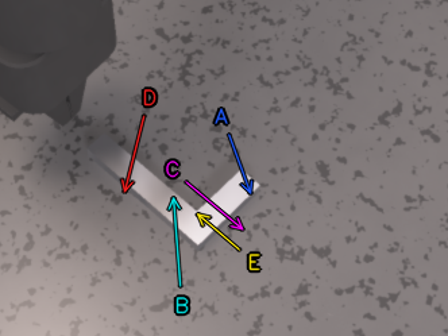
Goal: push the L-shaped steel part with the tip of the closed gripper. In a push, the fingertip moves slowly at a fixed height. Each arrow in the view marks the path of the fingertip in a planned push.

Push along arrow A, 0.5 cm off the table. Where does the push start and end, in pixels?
From [228, 134] to [250, 192]

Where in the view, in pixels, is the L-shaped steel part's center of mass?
[172, 193]

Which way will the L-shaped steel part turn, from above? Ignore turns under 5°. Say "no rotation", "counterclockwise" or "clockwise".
clockwise
